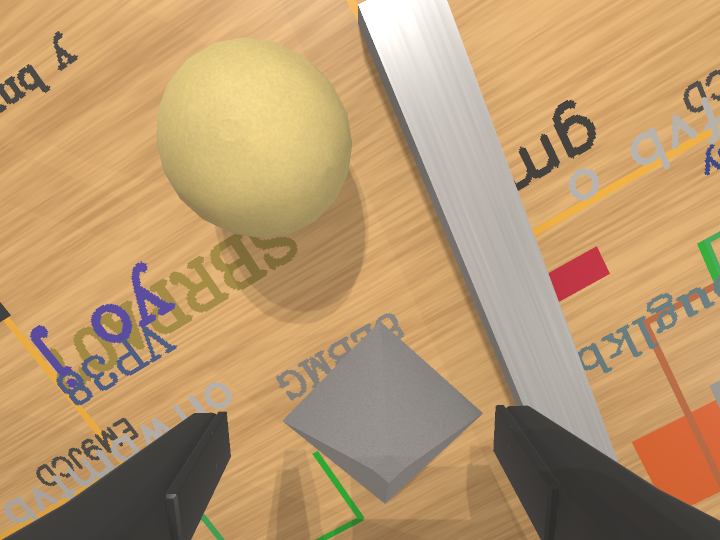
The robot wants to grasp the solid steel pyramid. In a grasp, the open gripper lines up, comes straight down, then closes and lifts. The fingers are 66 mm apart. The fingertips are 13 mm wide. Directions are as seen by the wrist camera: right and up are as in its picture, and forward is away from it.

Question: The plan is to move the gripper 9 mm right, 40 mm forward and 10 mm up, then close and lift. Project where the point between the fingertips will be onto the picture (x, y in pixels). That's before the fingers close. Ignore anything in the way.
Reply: (386, 356)

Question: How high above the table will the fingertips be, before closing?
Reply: 16 mm

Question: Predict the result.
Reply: The fingers miss it, and close on air.

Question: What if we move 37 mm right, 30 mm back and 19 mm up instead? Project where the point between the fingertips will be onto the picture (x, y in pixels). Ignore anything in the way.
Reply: (581, 391)

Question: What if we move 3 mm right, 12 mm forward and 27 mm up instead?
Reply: (370, 315)

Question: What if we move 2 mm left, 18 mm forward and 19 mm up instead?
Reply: (353, 341)

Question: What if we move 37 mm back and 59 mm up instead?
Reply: (363, 147)

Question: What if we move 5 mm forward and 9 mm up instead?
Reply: (361, 390)

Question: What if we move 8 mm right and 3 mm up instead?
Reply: (393, 419)

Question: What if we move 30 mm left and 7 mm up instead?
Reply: (241, 402)
